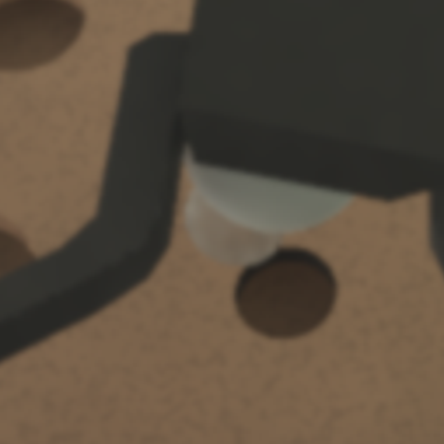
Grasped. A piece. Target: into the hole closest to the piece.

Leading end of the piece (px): (233, 221)
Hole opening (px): (285, 291)
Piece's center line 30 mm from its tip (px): (331, 36)
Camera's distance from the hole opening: 14.4 cm
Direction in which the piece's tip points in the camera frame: [-0.36, 0.62, 0.70]
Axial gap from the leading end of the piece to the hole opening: 18.8 mm
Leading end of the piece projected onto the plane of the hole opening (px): (249, 315)
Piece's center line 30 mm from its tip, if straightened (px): (199, 16)
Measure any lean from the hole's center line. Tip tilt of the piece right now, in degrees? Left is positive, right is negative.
+19°
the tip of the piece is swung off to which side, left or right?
left
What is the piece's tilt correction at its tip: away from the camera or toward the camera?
The tip needs 5° toward the camera.
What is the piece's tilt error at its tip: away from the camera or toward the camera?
The tip is off by 5° away from the camera.
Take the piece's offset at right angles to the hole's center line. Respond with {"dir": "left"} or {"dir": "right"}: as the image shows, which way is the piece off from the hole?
{"dir": "left"}
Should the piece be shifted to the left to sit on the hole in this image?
No
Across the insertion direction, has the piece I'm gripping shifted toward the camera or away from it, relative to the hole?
It has shifted toward the camera.
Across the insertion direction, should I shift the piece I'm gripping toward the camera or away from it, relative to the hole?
I should shift it away from the camera.
